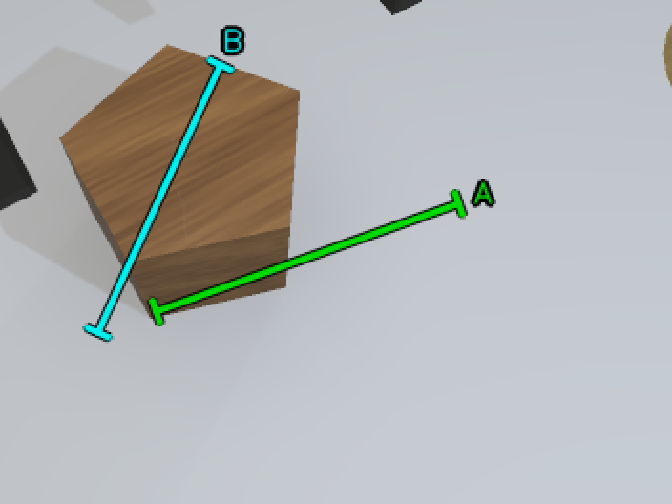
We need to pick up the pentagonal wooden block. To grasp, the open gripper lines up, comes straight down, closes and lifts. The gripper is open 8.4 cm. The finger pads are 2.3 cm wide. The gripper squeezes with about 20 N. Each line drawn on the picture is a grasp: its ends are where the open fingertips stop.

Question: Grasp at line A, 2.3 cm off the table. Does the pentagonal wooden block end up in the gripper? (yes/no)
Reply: no
